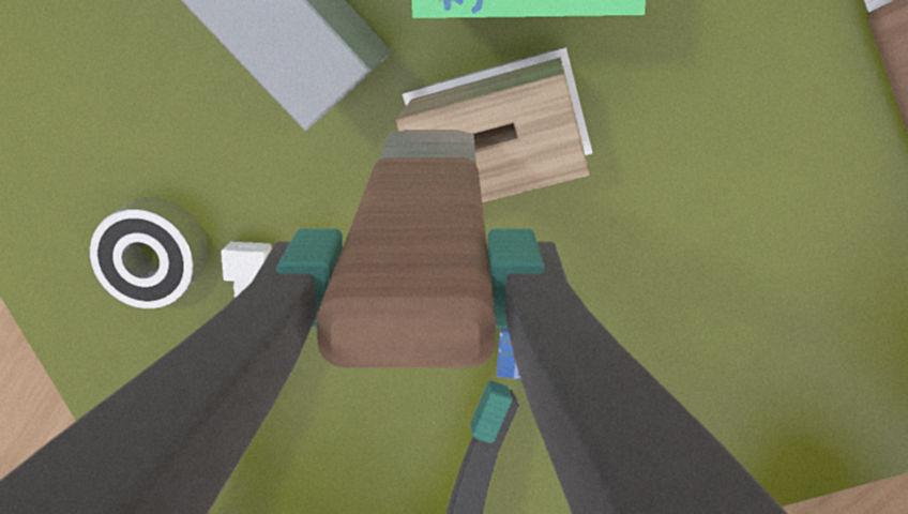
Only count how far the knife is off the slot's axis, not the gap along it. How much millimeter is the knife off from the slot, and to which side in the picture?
10 mm to the left
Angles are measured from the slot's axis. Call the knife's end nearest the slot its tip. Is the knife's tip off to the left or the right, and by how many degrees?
The left, 5°
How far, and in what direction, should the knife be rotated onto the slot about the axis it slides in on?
16 degrees counterclockwise
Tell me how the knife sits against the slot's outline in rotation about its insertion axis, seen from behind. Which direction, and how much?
Clockwise, 16 degrees
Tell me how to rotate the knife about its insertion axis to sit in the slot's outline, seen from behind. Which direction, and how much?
Counterclockwise, 16 degrees
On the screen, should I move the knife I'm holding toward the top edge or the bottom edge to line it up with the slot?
bottom
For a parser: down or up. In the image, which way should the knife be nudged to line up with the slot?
down
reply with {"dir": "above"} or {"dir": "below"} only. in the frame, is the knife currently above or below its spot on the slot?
{"dir": "above"}
